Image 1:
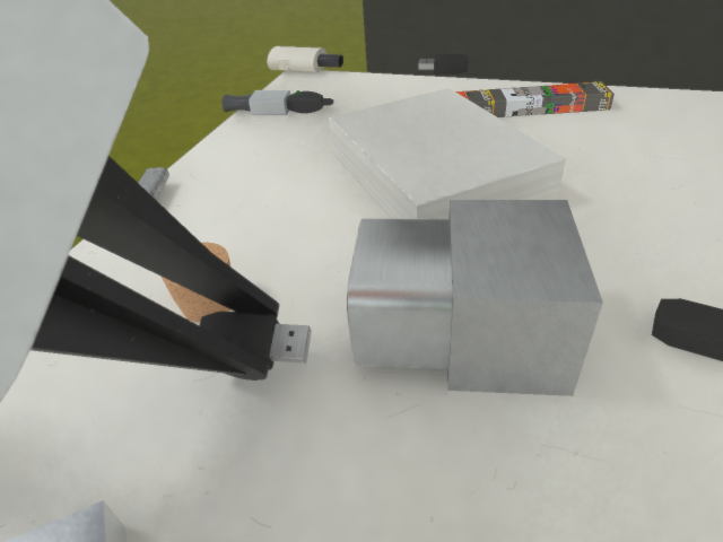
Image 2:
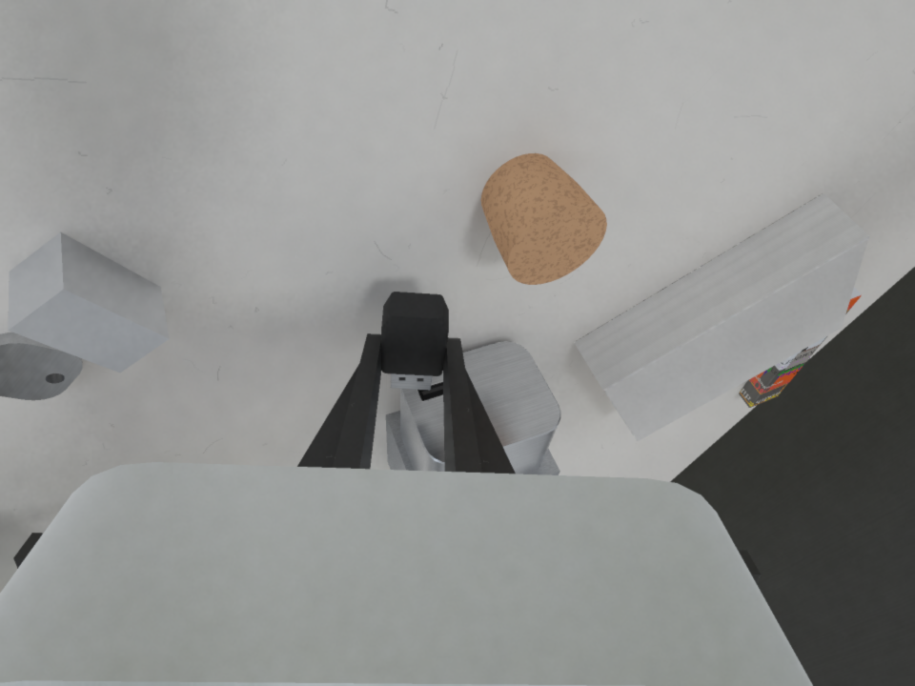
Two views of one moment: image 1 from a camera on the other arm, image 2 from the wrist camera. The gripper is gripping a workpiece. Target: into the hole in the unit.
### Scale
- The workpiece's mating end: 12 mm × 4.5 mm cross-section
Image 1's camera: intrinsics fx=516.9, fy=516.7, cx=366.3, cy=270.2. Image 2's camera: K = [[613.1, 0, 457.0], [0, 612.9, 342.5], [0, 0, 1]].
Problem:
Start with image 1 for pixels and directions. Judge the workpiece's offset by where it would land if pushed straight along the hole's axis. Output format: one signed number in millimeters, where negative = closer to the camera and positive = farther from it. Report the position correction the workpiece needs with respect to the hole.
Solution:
9.4
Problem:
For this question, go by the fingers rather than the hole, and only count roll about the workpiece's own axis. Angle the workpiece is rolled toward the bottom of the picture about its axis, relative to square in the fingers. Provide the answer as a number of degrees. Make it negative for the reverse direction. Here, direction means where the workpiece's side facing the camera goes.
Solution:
0
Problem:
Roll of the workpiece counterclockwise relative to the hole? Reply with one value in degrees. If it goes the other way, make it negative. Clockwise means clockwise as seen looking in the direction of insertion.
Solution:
-22
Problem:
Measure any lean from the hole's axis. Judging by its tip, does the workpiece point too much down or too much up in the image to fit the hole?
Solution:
down
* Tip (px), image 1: (308, 344)
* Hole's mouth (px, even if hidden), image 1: (355, 329)
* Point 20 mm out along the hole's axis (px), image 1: (300, 327)
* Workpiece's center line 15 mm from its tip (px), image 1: (264, 341)
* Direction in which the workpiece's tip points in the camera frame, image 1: [0.99, 0.05, -0.12]
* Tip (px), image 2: (410, 383)
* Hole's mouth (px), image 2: (437, 390)
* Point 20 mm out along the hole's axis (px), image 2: (440, 355)
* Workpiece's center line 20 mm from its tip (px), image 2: (413, 345)
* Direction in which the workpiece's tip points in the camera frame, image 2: [-0.10, 0.58, 0.81]
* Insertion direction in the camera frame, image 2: [-0.07, 0.58, 0.81]
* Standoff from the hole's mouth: 14.7 mm
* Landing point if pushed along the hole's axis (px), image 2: (410, 407)
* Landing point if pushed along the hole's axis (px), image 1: (351, 345)
